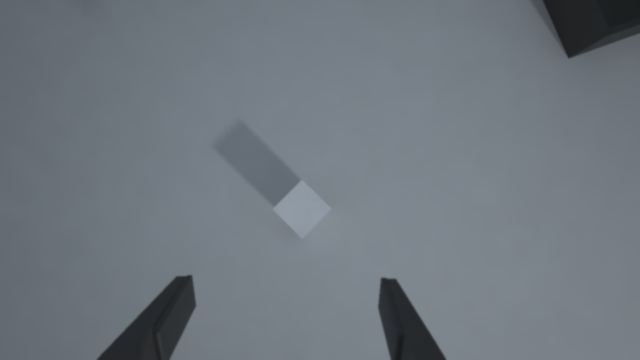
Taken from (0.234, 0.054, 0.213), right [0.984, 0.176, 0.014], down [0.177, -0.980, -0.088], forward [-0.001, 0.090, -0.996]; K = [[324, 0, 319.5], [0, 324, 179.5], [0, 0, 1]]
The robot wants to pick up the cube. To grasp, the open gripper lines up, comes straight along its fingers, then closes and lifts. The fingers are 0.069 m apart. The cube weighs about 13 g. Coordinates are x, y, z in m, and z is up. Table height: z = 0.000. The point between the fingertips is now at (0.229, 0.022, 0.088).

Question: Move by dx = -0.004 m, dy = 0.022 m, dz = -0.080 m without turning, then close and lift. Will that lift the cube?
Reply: No.
